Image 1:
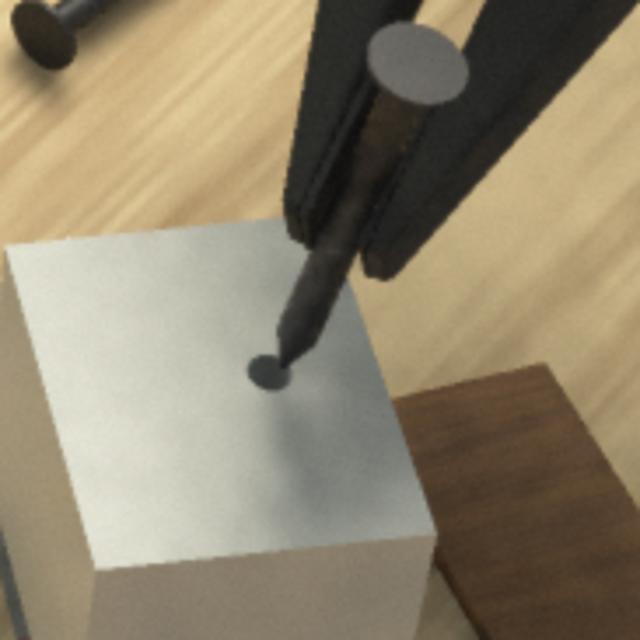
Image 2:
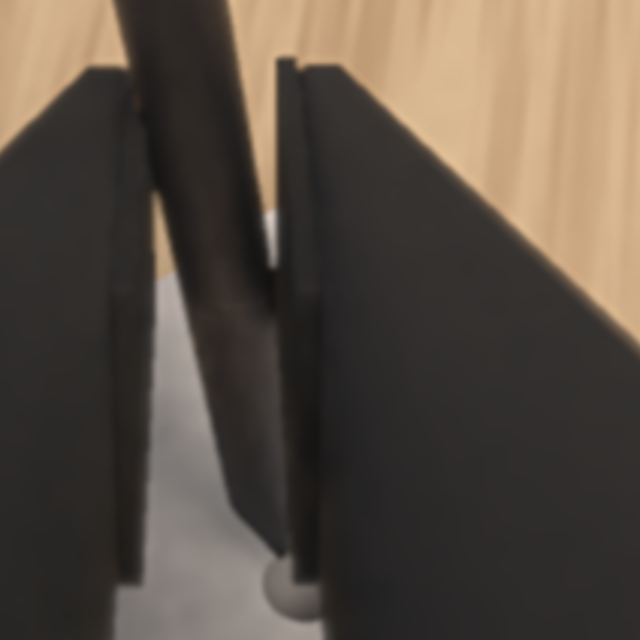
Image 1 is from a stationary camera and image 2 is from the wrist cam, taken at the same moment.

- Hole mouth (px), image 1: (269, 372)
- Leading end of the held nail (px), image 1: (282, 367)
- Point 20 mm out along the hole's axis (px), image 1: (285, 279)
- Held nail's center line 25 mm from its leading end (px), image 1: (329, 261)
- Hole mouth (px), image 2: (304, 584)
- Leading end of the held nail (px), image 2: (281, 554)
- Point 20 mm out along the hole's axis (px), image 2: (321, 418)
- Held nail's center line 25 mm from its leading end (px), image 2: (238, 338)
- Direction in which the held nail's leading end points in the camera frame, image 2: [0.12, 0.63, 0.76]
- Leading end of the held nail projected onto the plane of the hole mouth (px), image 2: (279, 577)
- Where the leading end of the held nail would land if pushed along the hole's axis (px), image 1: (279, 381)
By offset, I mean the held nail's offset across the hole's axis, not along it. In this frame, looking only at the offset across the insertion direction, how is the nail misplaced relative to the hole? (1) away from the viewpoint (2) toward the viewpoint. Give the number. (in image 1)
2
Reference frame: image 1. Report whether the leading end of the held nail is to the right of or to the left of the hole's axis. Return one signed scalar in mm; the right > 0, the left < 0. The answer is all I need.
1.5
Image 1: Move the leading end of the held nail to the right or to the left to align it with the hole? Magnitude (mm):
1.5 mm left
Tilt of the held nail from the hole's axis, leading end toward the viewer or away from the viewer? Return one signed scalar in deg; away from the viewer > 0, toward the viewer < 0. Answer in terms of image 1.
1.5
